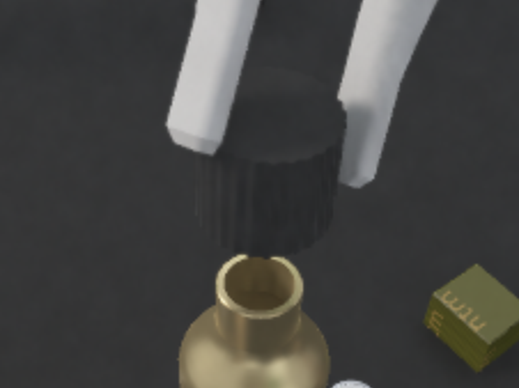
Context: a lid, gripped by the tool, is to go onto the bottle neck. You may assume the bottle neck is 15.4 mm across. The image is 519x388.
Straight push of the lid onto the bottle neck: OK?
Yes. It's lined up and straight, so slide it straight on.
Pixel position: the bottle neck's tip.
(259, 282)
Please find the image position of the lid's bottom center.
(263, 206)
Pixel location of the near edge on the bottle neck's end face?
(257, 317)
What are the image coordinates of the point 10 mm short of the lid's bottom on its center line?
(267, 159)
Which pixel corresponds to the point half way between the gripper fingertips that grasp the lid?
(271, 166)
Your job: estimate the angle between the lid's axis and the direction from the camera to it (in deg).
45°
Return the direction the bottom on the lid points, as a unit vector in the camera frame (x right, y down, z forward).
[0.01, 0.71, 0.70]
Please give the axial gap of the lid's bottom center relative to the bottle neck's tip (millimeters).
18.6 mm
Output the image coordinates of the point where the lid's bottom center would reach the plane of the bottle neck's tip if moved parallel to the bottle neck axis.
(259, 282)
